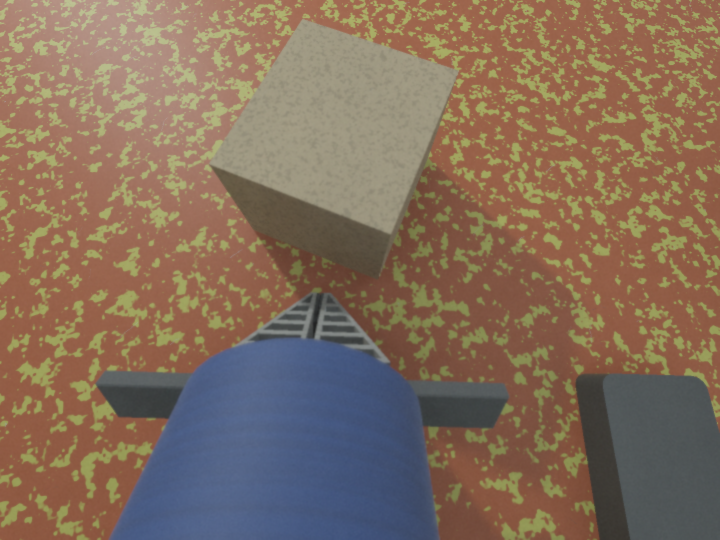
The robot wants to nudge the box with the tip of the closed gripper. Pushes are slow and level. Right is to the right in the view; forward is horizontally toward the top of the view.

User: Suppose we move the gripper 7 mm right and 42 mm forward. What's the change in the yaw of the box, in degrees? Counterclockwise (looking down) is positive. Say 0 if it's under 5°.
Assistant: 0
